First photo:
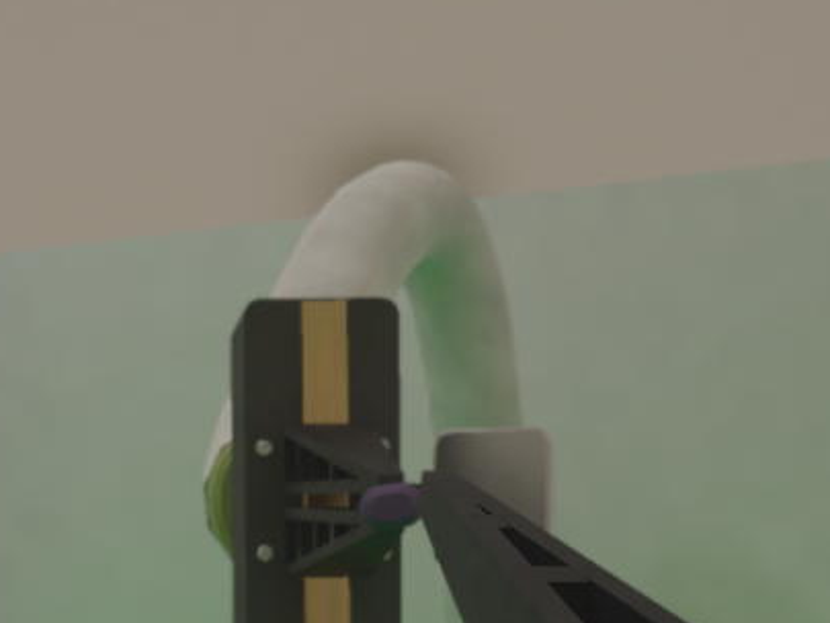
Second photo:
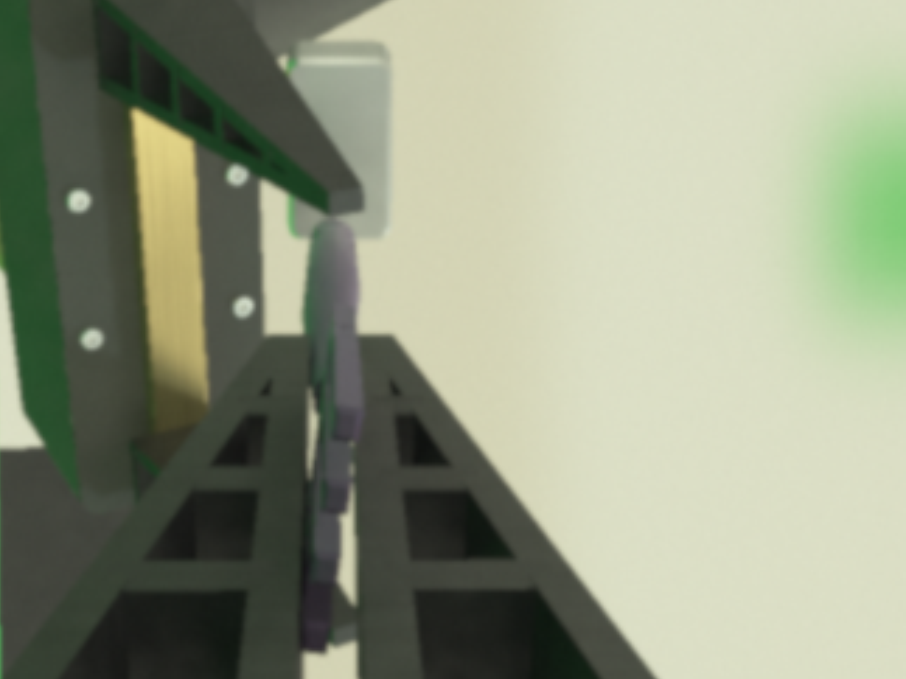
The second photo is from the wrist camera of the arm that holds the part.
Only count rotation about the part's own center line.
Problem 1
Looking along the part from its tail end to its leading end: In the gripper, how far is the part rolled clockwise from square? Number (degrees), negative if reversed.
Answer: 8
